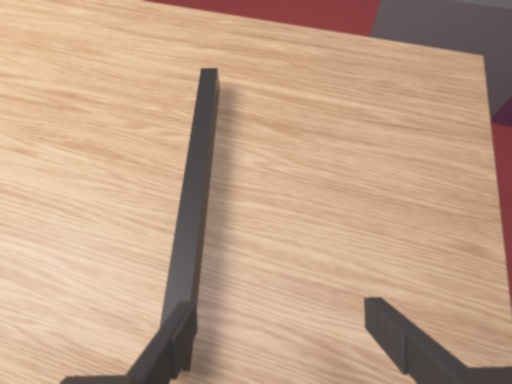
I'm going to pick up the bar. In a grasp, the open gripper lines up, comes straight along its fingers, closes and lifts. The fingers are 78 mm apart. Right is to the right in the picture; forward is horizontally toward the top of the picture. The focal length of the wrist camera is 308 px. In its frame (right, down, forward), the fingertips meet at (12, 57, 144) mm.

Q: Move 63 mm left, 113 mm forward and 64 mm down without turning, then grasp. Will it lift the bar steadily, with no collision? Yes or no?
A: Yes
